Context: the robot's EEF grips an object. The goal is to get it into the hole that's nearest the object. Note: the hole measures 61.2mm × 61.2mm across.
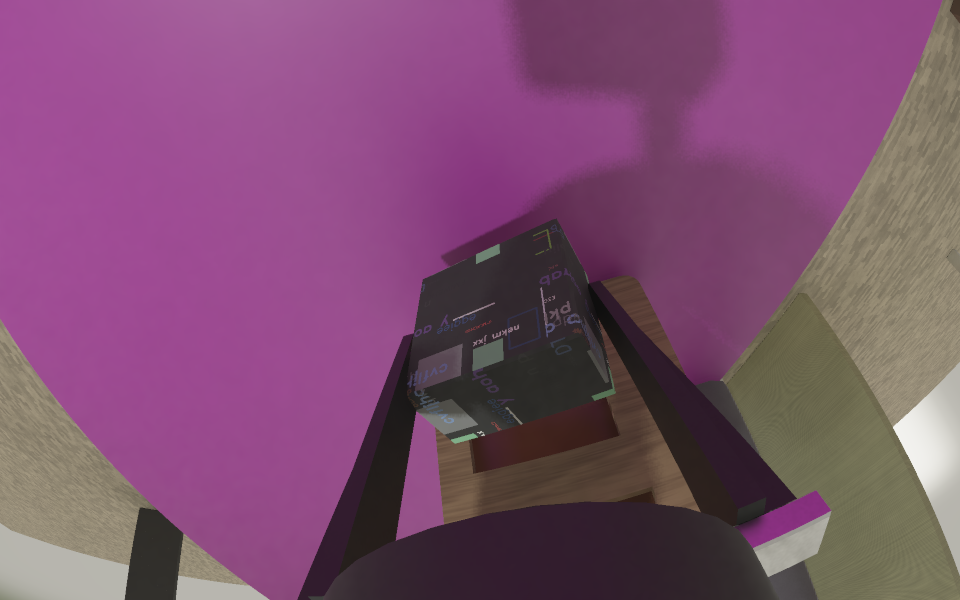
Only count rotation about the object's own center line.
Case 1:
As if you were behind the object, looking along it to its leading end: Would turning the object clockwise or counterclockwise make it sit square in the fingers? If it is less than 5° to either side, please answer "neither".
Counterclockwise

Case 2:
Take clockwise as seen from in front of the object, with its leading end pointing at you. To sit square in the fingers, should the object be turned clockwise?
Yes

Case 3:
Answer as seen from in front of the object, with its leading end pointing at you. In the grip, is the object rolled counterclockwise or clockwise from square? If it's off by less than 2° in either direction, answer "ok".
Counterclockwise
